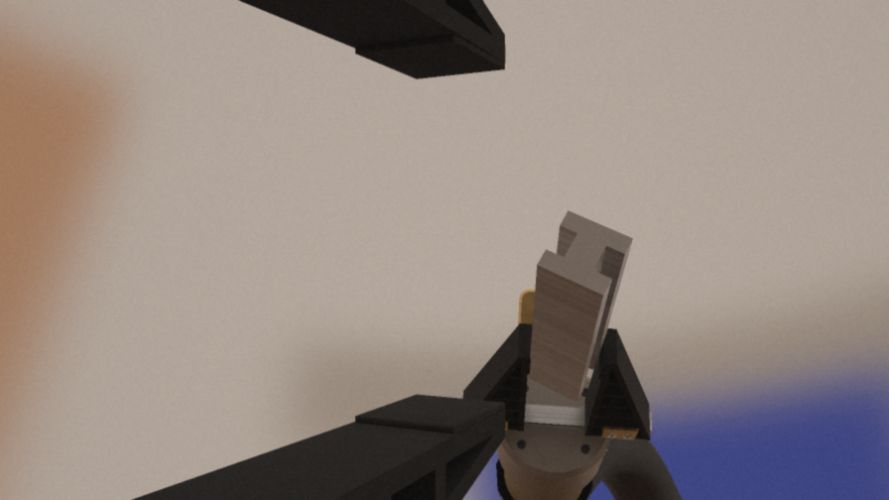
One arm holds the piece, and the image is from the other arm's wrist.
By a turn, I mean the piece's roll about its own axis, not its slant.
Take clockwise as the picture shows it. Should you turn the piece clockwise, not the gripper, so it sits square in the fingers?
No
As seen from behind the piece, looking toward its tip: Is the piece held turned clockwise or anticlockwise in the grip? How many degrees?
Anticlockwise, 24.6°
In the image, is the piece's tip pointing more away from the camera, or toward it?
Toward
